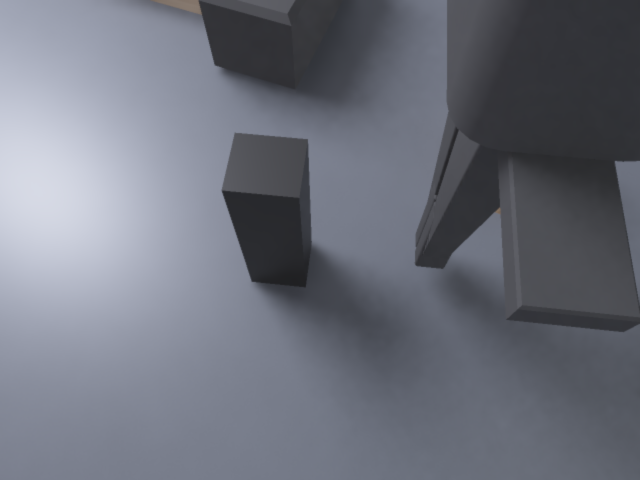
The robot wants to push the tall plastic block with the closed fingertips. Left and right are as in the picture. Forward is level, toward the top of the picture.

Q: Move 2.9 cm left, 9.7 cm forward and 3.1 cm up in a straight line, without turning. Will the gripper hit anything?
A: No.
